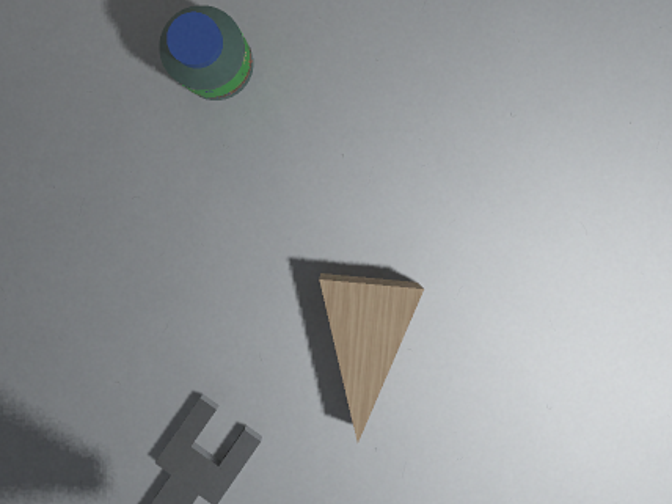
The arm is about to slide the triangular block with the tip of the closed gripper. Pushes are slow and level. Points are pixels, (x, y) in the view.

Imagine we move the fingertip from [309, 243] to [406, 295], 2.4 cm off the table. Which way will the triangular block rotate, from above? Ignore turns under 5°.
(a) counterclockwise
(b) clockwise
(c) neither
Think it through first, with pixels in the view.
In the view, it goes mostly right.
The center of mass is at [365, 331].
The push's line passes above the center of mass.
Pushing right, above the center of mass, turns it clockwise.
Answer: b
